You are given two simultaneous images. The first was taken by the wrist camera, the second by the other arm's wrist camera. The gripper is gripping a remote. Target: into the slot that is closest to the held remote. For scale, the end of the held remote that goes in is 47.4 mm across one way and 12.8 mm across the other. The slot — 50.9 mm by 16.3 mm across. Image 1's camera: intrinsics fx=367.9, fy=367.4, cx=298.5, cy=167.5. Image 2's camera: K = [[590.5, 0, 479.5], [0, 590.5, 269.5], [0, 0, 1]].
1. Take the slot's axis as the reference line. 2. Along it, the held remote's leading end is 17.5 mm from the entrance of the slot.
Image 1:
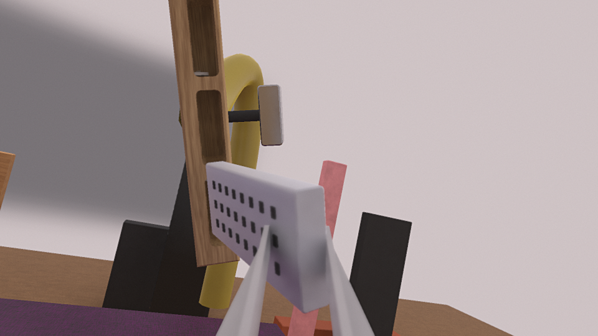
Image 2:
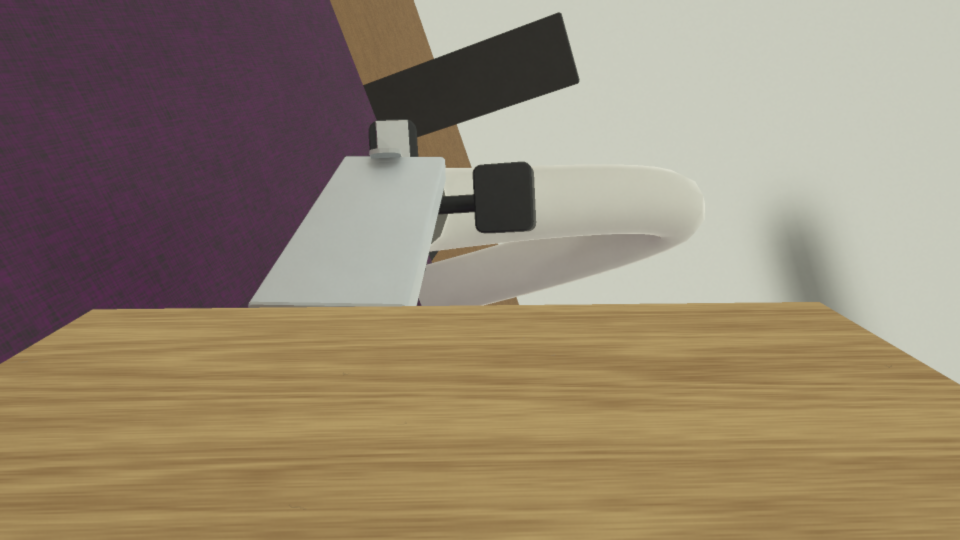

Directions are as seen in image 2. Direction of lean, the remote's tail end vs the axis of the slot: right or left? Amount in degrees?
4.1° right
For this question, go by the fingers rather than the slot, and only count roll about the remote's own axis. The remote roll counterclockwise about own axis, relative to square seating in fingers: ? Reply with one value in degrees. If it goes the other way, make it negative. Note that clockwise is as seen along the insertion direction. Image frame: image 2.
4.7
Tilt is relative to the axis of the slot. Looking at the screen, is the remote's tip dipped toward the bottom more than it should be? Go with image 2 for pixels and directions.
Yes
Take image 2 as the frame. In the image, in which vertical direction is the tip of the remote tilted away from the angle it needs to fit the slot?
Down
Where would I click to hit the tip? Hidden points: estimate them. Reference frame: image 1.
(218, 197)
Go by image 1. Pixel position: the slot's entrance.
(219, 212)
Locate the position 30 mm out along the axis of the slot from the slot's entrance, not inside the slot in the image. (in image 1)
(221, 226)
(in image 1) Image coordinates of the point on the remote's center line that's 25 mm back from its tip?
(230, 204)
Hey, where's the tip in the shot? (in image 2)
(329, 321)
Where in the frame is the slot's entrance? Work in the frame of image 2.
(256, 347)
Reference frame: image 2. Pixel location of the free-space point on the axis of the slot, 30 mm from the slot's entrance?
(288, 307)
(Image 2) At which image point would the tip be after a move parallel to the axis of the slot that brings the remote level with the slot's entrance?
(315, 345)
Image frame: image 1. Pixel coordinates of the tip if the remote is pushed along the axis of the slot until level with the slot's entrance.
(217, 191)
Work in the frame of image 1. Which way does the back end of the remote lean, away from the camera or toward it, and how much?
Toward the camera, 3.5 degrees.
